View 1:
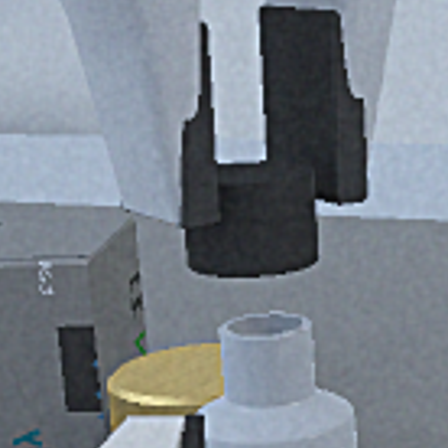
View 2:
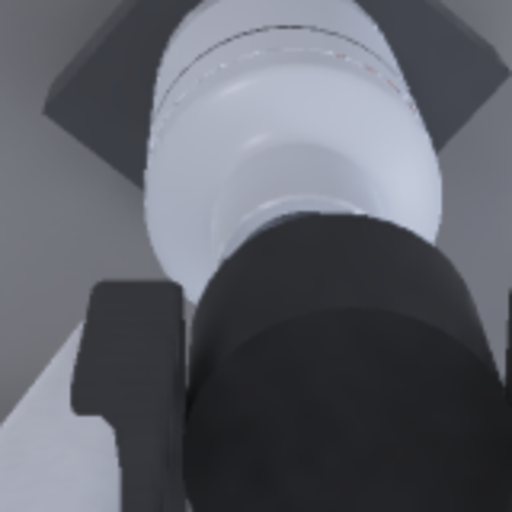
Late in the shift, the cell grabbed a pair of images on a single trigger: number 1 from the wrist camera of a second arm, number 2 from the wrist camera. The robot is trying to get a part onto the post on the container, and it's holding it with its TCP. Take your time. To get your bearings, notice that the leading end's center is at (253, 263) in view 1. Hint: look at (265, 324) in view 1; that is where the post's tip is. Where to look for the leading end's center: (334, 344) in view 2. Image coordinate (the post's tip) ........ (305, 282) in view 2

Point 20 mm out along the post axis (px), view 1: (253, 176)
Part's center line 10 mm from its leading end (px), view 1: (248, 188)
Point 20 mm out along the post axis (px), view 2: (331, 454)
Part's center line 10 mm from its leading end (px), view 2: (346, 437)
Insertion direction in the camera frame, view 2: [-0.03, -0.27, 0.96]
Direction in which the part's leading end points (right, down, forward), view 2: [0.00, -0.27, 0.96]
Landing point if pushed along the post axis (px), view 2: (323, 280)
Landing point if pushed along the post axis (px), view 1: (258, 326)
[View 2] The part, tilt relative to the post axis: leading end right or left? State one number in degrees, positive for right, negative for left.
1
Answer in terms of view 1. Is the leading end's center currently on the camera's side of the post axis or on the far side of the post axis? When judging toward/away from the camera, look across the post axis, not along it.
Camera's side
